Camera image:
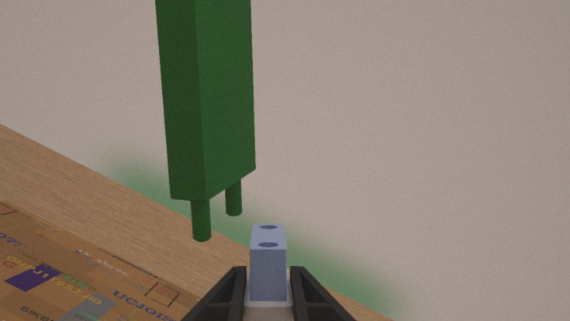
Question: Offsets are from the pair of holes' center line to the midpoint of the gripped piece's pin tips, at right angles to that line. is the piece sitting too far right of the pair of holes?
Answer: no
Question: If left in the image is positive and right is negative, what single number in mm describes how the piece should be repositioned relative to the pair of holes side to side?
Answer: -13.0 mm
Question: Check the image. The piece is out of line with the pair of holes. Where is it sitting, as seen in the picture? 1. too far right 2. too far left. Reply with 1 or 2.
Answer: 2
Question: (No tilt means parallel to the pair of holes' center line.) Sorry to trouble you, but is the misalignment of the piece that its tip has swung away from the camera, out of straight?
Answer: Yes
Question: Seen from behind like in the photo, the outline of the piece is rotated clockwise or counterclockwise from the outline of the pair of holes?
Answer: clockwise
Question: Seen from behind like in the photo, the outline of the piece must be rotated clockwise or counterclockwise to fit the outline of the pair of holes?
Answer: counterclockwise
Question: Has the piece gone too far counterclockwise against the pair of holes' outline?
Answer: No
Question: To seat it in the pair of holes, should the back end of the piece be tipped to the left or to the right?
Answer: right
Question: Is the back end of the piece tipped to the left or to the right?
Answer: left
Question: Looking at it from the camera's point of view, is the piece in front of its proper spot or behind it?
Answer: behind
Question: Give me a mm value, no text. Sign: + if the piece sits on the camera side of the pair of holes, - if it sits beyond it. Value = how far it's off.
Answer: -4.1
